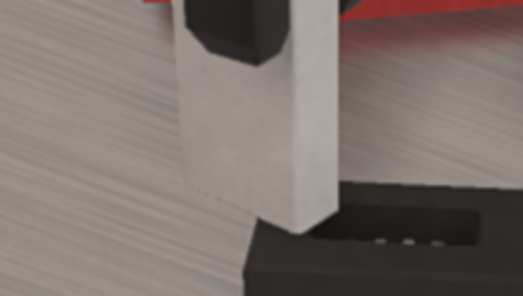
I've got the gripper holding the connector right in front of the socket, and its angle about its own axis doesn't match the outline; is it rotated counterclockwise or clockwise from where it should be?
It's rotated 34° clockwise from where it should be.
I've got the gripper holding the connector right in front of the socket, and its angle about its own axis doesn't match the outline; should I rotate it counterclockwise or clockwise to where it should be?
Rotate it 34° counterclockwise.
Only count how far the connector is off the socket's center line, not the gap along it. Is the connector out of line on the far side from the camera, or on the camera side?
On the far side from the camera, 3 mm.
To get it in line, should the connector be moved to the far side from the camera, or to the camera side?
To the camera side, 3 mm.
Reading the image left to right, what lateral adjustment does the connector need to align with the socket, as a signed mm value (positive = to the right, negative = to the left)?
+9 mm
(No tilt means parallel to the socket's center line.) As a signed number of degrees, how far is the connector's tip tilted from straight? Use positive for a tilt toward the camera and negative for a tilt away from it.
-3°
